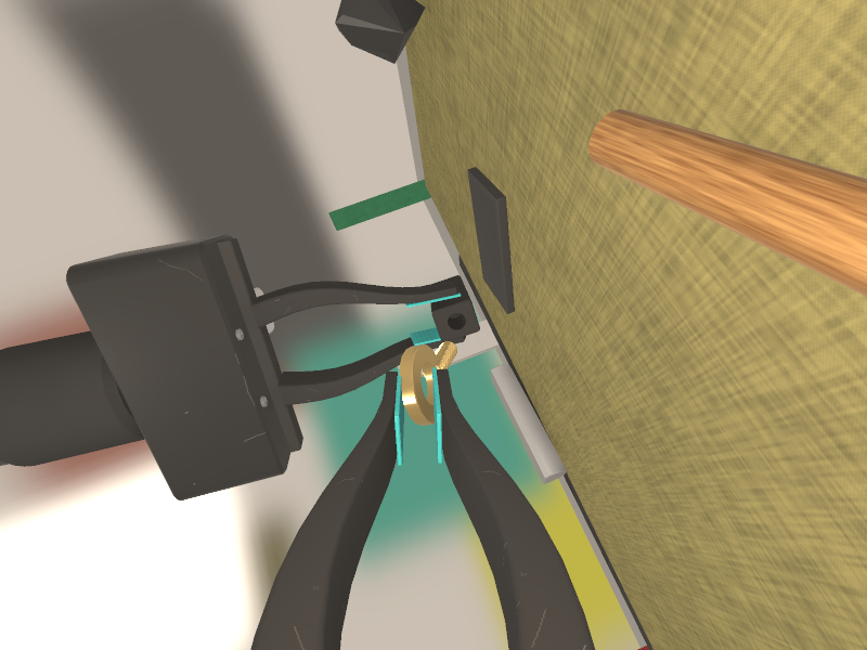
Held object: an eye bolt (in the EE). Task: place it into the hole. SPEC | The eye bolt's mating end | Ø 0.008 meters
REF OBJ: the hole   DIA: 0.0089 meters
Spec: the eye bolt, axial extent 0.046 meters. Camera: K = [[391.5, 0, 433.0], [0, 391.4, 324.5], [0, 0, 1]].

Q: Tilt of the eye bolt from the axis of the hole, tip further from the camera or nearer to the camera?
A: Further
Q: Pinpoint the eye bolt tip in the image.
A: (448, 349)
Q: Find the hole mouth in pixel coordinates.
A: (456, 321)
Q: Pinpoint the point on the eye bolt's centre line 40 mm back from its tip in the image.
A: (417, 394)
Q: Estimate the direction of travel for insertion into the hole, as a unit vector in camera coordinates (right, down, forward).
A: [-0.05, -0.36, 0.93]
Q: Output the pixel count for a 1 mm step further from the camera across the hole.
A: 1.9
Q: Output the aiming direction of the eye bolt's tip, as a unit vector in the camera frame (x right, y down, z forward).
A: [0.30, -0.32, 0.90]
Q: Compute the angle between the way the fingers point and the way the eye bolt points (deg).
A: 20°
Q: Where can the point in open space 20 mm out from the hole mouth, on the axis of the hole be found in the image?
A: (461, 337)
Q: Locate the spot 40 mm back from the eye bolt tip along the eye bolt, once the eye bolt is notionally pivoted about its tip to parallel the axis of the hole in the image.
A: (458, 400)
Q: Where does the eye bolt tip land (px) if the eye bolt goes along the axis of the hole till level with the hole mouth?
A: (444, 326)
